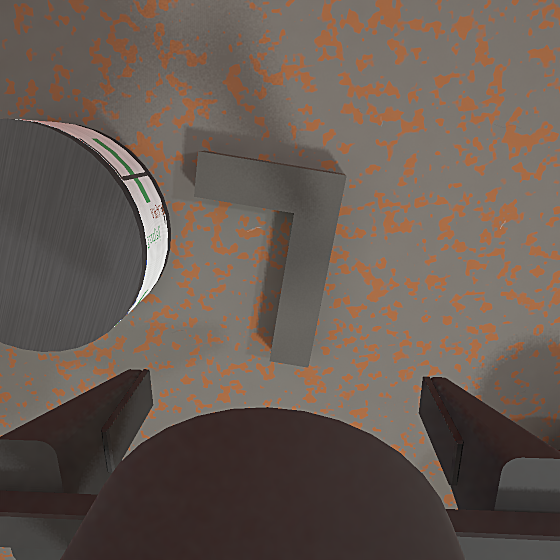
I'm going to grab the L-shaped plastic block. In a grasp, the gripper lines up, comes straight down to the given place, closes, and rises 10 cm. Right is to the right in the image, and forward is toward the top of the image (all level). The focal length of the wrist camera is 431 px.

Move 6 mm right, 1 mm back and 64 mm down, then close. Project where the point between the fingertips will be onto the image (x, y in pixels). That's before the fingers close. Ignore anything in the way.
[304, 311]

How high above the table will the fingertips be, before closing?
6 mm

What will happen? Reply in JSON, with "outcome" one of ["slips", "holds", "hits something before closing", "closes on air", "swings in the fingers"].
{"outcome": "holds"}
